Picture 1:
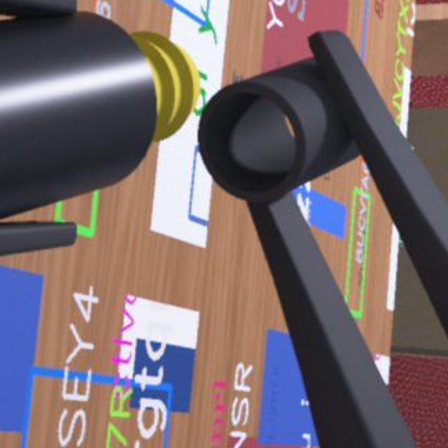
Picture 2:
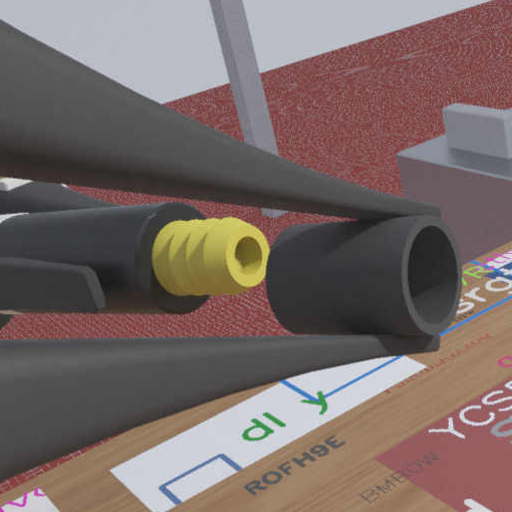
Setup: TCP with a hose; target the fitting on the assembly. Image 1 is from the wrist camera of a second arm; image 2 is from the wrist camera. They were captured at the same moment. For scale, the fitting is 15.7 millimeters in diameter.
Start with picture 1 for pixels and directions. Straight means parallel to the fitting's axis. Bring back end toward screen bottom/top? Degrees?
Toward screen bottom, 3°
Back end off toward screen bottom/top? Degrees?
Toward screen top, 3°
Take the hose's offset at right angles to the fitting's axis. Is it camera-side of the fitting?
No.
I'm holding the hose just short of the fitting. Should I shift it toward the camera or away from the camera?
I should shift it toward the camera.
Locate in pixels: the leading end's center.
(249, 142)
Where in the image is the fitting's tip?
(163, 83)
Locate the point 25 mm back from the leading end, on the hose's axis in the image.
(320, 113)
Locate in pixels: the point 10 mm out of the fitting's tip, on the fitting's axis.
(200, 75)
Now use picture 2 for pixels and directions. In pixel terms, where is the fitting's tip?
(248, 255)
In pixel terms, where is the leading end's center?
(300, 279)
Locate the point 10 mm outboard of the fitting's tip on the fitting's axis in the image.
(286, 254)
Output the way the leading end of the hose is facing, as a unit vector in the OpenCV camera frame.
[-0.86, 0.02, 0.51]
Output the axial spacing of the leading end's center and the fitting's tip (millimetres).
22.7 mm
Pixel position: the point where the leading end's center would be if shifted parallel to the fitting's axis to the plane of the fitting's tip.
(208, 281)
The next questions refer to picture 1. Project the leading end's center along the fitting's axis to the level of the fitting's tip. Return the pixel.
(170, 166)
